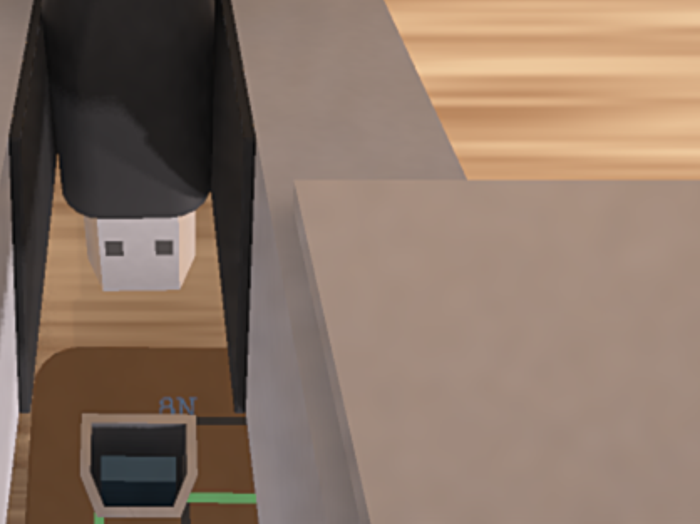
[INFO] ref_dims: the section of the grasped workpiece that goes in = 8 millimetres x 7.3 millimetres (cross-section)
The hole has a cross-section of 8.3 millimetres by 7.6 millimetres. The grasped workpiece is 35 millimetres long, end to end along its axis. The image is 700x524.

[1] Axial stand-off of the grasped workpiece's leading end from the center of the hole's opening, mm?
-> 24.1 mm

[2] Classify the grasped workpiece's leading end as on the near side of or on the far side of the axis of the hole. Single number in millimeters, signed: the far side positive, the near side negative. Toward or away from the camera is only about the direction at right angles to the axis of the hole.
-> 5.4

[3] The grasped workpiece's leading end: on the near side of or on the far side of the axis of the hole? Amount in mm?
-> Far side, 5.4 mm

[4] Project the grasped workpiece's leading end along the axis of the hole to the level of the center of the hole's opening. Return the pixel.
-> (137, 406)

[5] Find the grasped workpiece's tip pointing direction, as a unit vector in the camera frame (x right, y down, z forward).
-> [0.03, 0.69, 0.73]

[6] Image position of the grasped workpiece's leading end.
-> (141, 250)

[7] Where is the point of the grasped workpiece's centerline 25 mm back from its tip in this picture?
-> (130, 21)

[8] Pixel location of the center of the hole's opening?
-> (138, 464)
